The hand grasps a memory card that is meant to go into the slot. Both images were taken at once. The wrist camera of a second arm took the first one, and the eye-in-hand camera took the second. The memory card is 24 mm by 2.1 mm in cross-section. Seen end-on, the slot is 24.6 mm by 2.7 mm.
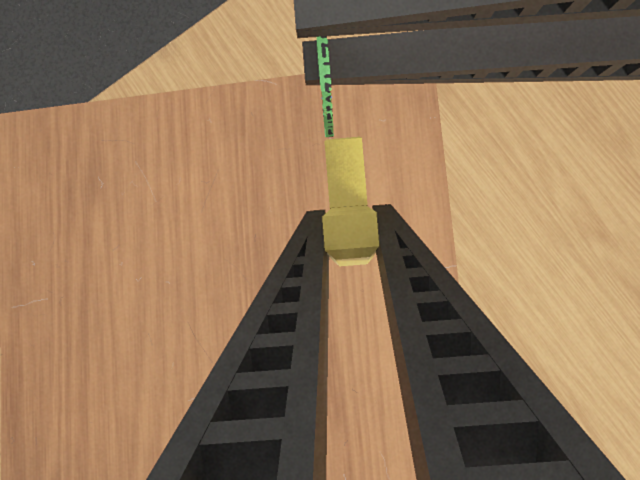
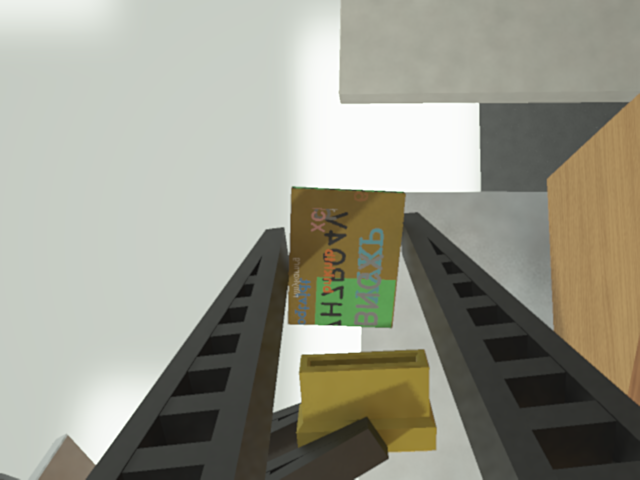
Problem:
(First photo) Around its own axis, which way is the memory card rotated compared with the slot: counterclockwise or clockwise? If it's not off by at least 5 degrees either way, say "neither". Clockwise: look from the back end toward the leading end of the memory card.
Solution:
neither
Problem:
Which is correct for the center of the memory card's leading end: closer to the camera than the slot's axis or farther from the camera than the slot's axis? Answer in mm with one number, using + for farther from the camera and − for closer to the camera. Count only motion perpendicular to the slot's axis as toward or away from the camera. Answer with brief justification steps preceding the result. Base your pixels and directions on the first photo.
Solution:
The first photo: leading end at [328, 116], slot at [344, 155]
The second photo: leading end at [339, 324], slot at [363, 359]
Let g be the gap along the axis, d the offset away from the first photo's camera, and s the offset to the right in the first photo
s ≈ -2.9 mm
In the first photo it looks 8.7 mm out along the axis: 0.97 g - 0.24 d = 8.7
In the second photo it looks -5.0 mm across the axis (right is positive): 1.0 d + 0.03 s = -5.0
Solving: g = 7.8 mm, d = -4.9 mm
=> -4.9
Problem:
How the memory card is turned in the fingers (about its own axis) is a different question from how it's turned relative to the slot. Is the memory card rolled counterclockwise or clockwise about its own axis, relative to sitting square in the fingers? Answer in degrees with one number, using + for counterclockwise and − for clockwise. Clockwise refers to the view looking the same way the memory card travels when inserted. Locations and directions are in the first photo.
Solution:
0
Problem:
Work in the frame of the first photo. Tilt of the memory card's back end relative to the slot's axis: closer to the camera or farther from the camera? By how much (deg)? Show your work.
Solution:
Leading end at [328, 116]
10 mm back along its center line: [324, 74]
If it were straight, that would be at [324, 72]
The difference has a component of 1.9 px farther from the camera
At about 1.81 px/mm, that's 1.9 / 1.81 = 1.0 mm
Its back end leans asin(1.0 / 10) = 6° that way, so its leading end points closer to the camera
=> 6 degrees farther
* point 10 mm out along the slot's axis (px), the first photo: [340, 112]
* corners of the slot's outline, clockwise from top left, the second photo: [310, 358], [416, 353], [417, 360], [309, 364]
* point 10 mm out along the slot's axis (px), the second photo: [361, 320]
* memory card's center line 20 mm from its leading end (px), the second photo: [345, 243]
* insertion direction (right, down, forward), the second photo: [0.05, 0.93, 0.35]
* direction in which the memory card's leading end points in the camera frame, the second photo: [-0.05, 0.94, 0.35]
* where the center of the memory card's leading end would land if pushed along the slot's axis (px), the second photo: [341, 353]
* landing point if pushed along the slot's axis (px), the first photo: [330, 151]
